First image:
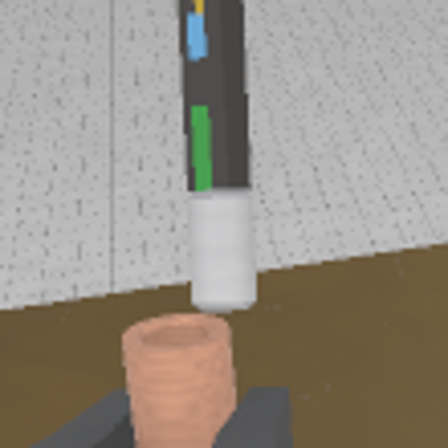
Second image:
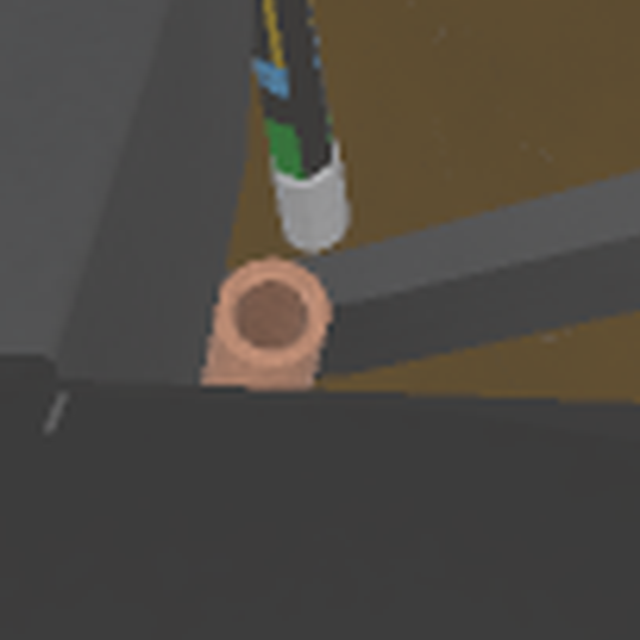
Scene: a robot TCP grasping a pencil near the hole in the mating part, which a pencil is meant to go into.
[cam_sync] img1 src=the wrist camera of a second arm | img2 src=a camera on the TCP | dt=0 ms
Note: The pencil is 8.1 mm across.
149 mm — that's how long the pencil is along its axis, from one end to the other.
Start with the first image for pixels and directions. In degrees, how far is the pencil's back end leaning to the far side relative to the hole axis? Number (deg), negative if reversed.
14
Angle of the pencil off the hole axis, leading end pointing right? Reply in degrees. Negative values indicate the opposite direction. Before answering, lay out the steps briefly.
Leading end at (225, 308)
30 mm back along its center line: (213, 67)
If it were straight, that would be at (200, 69)
The difference has a component of 15.2 px right
At about 8.47 px/mm, that's 15.2 / 8.47 = 1.8 mm
Its back end leans asin(1.8 / 30) = 3° that way, so its leading end points left
Final answer: -3
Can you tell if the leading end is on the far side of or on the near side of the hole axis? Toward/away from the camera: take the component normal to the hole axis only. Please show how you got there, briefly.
The first image: leading end at (225, 308), hole at (175, 331)
The second image: leading end at (317, 225), hole at (272, 311)
Let g be the gap along the axis, d the offset away from the first image's camera, and s the offset to the right in the first image
s ≈ 6.5 mm
In the first image it looks 2.2 mm out along the axis: 0.94 g + 0.35 d - 0.01 s = 2.2
In the second image it looks 3.1 mm across the axis (right is positive): -0.88 d - 0.47 s = 3.1
Solving: g = 5.0 mm, d = -7.0 mm
Final answer: near side
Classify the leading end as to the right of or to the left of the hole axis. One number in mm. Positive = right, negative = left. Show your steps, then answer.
Leading end at (225, 308), hole at (175, 331)
Gap along the axis ≈ 5.0 mm
Pushed straight in, it lands at (228, 345)
Its miss has a component of 51.3 px right
Scale that way ≈ 7.9 px/mm
Offset = 51.3 / 7.9 = 6.5 mm
Final answer: 6.5
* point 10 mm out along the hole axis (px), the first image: (167, 259)
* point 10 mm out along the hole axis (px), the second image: (283, 261)
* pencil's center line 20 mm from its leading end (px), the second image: (299, 125)
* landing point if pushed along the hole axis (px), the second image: (311, 249)
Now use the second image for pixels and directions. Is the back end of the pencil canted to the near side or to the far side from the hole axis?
near side
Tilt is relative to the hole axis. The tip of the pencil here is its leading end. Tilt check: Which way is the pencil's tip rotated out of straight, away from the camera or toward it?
The tip is rotated 4° away from the camera.
